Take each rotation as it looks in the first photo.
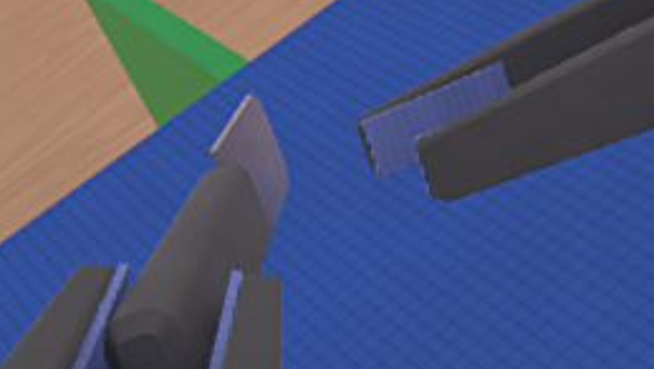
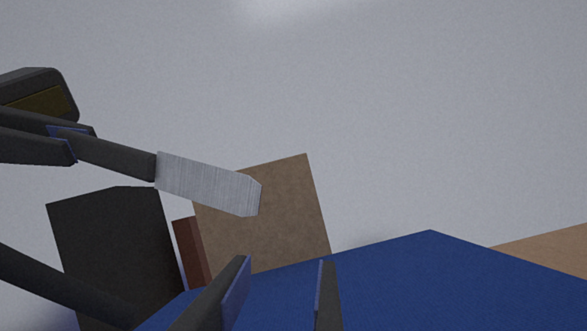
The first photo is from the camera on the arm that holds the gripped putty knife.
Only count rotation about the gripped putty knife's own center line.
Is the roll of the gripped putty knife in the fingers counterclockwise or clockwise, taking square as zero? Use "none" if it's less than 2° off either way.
counterclockwise

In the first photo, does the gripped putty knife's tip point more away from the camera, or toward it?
away
